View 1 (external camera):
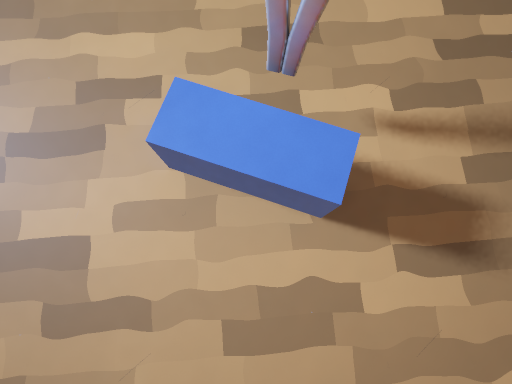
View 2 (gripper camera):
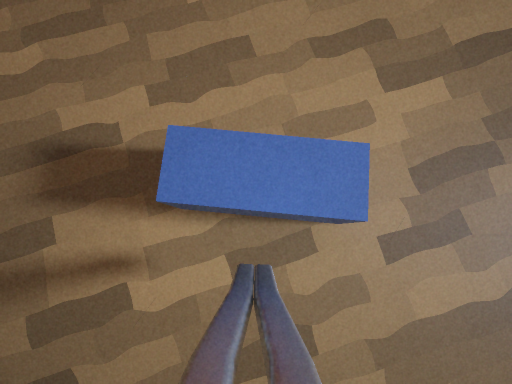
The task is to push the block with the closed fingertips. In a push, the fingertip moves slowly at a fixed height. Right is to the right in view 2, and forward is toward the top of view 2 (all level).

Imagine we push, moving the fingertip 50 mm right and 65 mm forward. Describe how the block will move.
It slides, and turns counterclockwise by about 35° (seen from above).

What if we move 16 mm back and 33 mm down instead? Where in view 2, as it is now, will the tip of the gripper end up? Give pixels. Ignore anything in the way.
(254, 290)

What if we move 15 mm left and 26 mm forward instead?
(227, 223)
